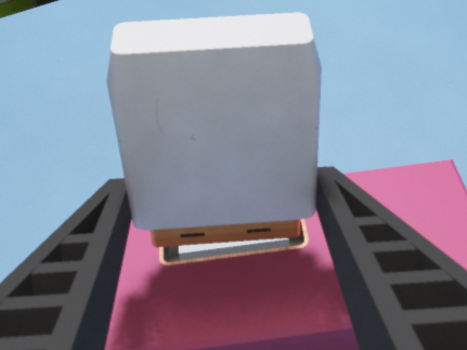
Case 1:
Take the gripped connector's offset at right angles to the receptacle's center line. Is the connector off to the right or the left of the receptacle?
It's off to the left.
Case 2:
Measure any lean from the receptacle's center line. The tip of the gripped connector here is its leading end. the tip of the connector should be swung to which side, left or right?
right
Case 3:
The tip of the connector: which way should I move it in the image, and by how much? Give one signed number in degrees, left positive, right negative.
-4°
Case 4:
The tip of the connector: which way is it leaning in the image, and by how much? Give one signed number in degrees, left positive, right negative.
4°
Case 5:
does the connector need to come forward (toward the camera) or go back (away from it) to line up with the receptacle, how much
back, 4.1 mm
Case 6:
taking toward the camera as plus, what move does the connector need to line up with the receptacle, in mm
-4.1 mm
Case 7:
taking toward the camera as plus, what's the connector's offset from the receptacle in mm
+4.1 mm
